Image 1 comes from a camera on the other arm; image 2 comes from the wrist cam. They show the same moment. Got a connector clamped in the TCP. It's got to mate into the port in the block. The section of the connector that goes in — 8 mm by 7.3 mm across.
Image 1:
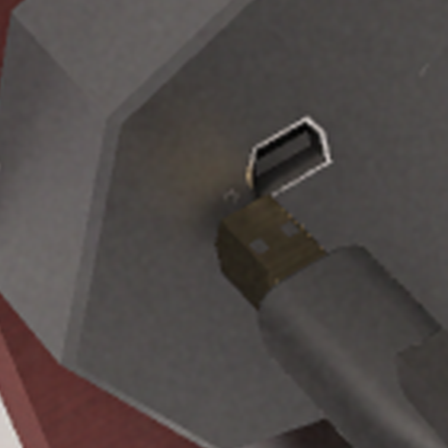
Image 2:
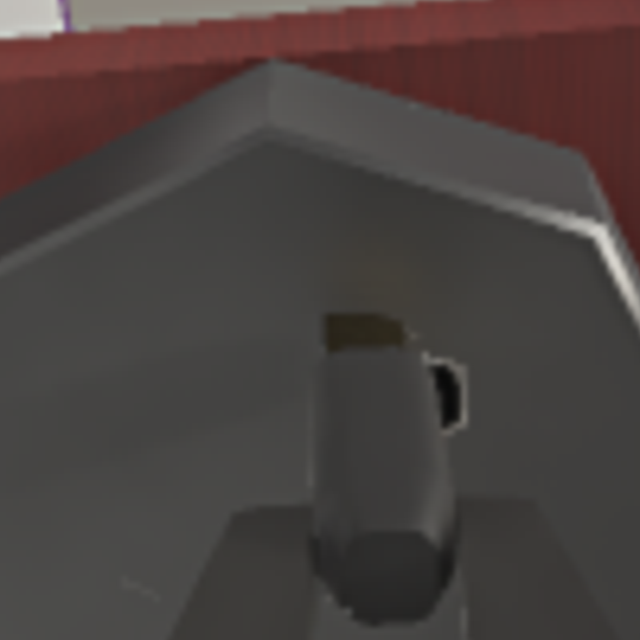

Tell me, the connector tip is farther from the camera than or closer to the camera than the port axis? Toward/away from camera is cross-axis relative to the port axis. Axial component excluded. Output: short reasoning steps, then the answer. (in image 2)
Image 2: leading end at [364, 350], port at [420, 399]
Image 1: leading end at [248, 228], port at [286, 158]
Let g be the gap along the axis, d the offset away from image 2's camera, and s the offset to the right in image 2
s ≈ -5.0 mm
In image 2 it looks -4.9 mm out along the axis: 0.47 g + 0.88 d + 0.02 s = -4.9
In image 1 it looks 2.8 mm out along the axis: 0.8 g + 0.21 d - 0.56 s = 2.8
Solving: g = 1.7 mm, d = -6.3 mm
Answer: closer
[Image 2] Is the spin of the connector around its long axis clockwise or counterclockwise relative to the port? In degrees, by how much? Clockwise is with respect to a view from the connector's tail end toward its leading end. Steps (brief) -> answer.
Across its leading end, its midline runs from [325, 352] to [403, 348]
Matched to the port, that would run from [325, 354] to [403, 346]
So it's rolled about 2° clockwise
Answer: clockwise, 2°
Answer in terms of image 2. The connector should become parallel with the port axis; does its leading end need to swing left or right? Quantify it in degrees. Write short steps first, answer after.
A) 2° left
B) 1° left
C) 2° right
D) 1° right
Leading end at [364, 350]
30 mm back along its center line: [383, 519]
If it were straight, that would be at [369, 520]
The difference has a component of 14.4 px right
At about 12.49 px/mm, that's 14.4 / 12.49 = 1.2 mm
Its tail end leans asin(1.2 / 30) = 2° that way, so its leading end points left
Answer: C
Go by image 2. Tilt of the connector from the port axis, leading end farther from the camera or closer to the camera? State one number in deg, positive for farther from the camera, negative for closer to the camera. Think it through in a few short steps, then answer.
Leading end at [364, 350]
30 mm back along its center line: [383, 519]
If it were straight, that would be at [369, 520]
The difference has a component of 0.4 px closer to the camera
At about 10.64 px/mm, that's 0.4 / 10.64 = 0.0 mm
Its tail end leans asin(0.0 / 30) = 0° that way
Answer: 0
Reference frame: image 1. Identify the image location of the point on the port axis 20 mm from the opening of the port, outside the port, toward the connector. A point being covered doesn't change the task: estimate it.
[399, 277]
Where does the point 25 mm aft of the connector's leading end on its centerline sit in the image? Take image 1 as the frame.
[388, 376]
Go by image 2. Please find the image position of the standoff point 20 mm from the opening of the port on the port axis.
[428, 508]
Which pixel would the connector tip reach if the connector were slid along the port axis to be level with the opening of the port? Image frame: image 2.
[364, 342]
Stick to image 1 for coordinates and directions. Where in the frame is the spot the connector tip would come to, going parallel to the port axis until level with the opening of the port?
[240, 219]
